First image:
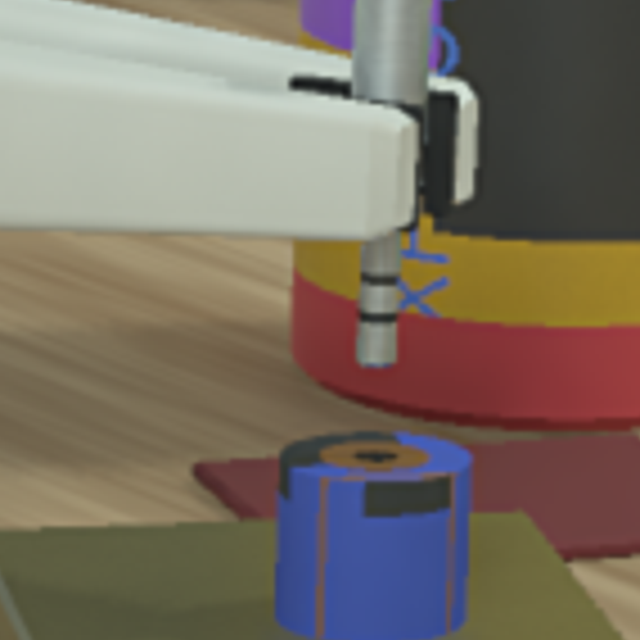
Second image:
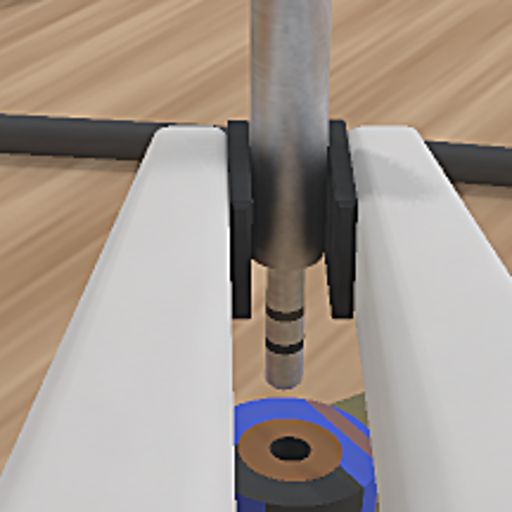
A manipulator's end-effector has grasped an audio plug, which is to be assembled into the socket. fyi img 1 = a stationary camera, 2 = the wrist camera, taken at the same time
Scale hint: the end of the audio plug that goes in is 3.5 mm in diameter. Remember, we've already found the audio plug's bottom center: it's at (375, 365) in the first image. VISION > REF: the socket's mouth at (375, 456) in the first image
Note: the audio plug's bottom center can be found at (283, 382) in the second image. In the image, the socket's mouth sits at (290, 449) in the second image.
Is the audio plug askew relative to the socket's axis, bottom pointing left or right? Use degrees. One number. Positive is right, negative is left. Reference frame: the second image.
+3

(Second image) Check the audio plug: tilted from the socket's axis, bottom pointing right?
Yes

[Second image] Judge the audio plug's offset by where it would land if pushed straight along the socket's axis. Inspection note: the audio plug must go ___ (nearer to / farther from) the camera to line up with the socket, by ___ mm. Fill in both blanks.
Farther from, 0.8 mm

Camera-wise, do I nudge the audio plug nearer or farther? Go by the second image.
farther
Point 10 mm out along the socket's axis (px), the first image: (379, 349)
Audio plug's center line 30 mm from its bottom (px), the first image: (391, 37)
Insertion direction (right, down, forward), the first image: [-0.07, 0.98, 0.21]
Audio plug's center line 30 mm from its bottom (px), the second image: (289, 87)
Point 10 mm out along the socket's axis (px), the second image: (297, 360)
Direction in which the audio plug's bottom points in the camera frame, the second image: [-0.01, 0.90, 0.44]
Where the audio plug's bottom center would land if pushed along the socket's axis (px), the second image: (278, 453)
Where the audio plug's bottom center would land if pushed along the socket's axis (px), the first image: (372, 452)

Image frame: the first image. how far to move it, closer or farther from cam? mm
closer, 1.3 mm

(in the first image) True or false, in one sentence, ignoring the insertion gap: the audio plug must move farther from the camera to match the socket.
False, it must not move farther from the camera.
